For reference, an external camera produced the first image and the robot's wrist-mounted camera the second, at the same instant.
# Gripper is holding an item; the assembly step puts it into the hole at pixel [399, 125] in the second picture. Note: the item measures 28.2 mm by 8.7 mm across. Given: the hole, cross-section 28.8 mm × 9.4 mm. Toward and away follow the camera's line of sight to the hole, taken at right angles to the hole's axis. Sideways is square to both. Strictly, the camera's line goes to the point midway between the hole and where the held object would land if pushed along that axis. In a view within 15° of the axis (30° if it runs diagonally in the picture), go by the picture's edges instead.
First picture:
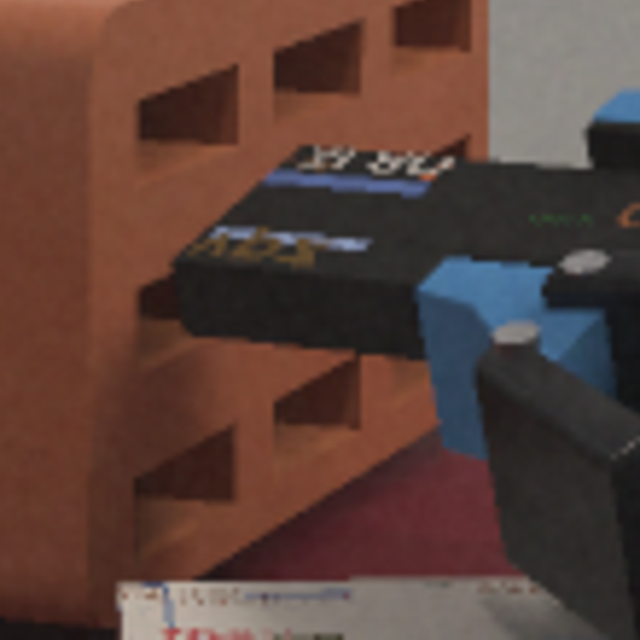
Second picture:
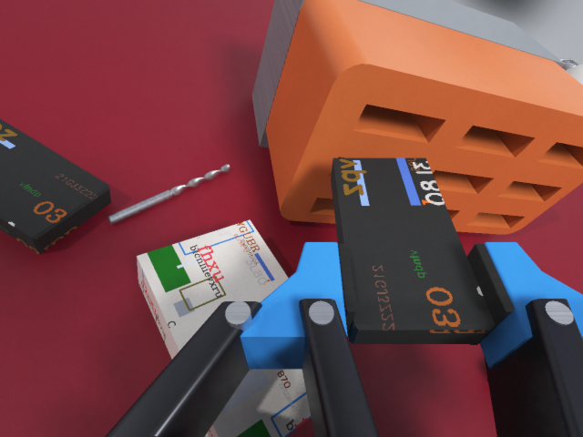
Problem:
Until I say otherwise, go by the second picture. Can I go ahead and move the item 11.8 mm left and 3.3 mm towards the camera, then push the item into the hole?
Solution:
Not yet. That move goes the wrong way. Tilt the item's tail end 6° right and 8° away from the camera, pivoting on its leading end. Twist it 17° clockwise, as seen from its tail end. Move the item 11.8 mm right and 3.3 mm towards the camera. Then slide it straight in.
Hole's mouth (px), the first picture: (189, 124)
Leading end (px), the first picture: (238, 237)
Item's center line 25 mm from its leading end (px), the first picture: (438, 256)
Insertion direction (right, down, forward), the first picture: [-0.94, 0.01, 0.35]
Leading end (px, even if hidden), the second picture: (376, 167)
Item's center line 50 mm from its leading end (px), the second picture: (414, 316)
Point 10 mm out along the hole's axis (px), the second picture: (411, 146)
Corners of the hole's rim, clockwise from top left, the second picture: (366, 104), (446, 120), (428, 143), (352, 130)
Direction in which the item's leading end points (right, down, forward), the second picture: [0.00, -0.75, 0.66]
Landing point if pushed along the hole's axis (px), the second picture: (368, 150)
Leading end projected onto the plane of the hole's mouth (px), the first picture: (169, 232)
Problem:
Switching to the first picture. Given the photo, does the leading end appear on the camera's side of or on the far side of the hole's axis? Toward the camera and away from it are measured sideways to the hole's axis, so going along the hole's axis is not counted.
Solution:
Camera's side
